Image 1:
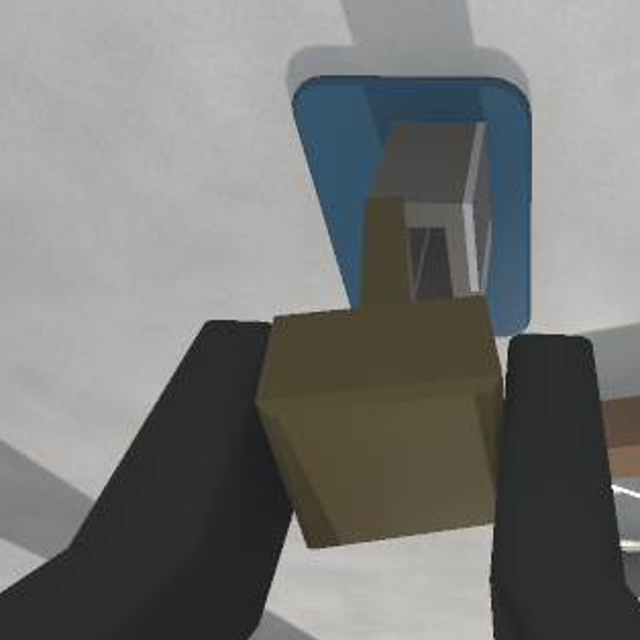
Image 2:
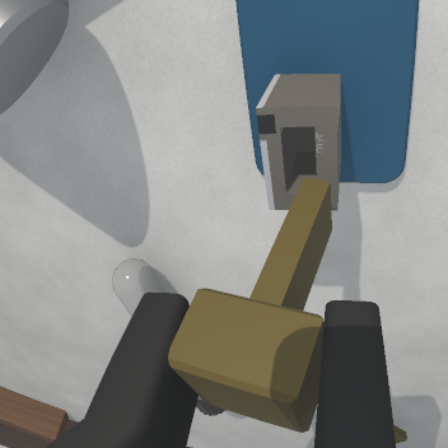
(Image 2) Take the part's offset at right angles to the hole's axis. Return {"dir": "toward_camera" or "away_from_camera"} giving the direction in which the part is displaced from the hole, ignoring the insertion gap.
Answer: {"dir": "away_from_camera"}
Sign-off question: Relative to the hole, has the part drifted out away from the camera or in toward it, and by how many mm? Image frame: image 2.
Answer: Out away from the camera, 7.3 mm
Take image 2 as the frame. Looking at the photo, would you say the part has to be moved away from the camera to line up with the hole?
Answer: No
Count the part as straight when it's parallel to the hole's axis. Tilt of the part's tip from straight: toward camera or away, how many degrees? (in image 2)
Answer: Toward, 13°
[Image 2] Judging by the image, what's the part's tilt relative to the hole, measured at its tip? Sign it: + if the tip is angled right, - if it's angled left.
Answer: 11°
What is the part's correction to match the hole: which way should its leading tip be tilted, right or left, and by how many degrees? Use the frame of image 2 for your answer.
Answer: Left, 11 degrees
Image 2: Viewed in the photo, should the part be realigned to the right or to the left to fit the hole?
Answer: Left
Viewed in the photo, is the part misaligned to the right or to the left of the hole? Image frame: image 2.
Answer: Right
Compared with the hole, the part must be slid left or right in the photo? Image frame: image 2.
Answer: Left
